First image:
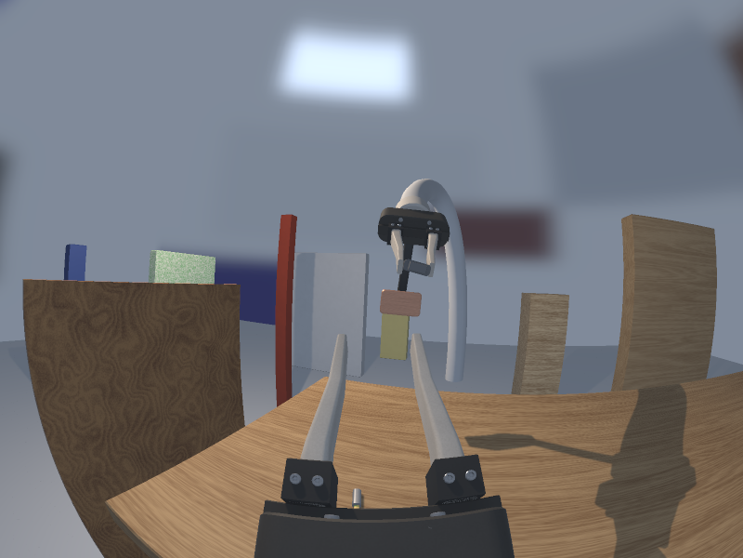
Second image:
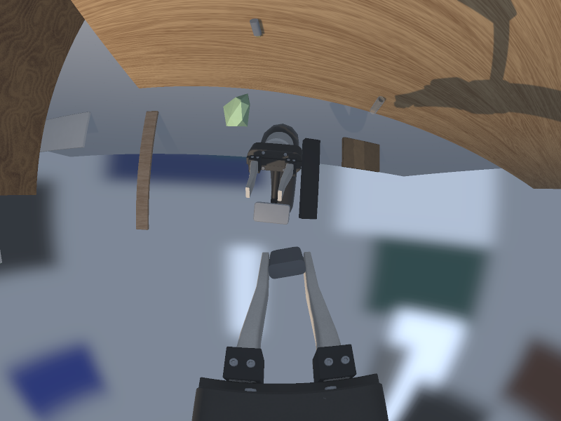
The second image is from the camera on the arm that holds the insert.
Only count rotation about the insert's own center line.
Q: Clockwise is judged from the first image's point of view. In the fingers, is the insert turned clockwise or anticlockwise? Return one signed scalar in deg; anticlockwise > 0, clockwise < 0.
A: -10.0

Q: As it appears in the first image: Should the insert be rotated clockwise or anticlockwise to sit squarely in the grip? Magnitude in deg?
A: Anticlockwise, 10.0 degrees

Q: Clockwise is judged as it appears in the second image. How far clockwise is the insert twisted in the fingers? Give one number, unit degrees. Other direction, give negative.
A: -10.0

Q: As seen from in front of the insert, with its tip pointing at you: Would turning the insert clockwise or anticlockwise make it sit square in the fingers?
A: Anticlockwise
